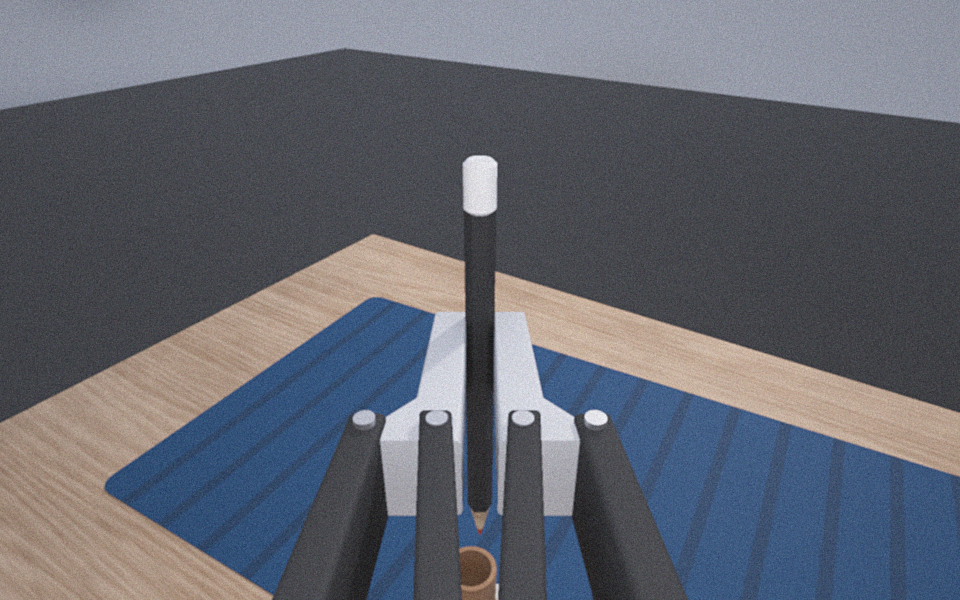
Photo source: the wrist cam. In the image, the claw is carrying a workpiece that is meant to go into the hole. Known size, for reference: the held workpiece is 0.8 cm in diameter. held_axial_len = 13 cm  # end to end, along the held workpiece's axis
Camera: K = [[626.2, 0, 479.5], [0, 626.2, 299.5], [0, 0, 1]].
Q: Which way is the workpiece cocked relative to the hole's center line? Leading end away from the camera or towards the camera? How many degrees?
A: 0°
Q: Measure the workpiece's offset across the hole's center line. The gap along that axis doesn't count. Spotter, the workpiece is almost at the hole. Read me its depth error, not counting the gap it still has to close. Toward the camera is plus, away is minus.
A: -5.0 mm
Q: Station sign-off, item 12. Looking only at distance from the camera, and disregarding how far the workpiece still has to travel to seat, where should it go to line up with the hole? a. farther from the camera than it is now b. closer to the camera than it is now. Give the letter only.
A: b
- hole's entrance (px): (470, 567)
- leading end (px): (479, 533)
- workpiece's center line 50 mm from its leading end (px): (479, 420)
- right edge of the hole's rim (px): (491, 567)
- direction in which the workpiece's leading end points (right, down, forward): [0.00, 0.86, 0.50]
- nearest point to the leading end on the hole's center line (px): (470, 546)
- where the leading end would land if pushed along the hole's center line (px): (479, 555)
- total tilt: 0°
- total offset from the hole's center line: 0.59 cm
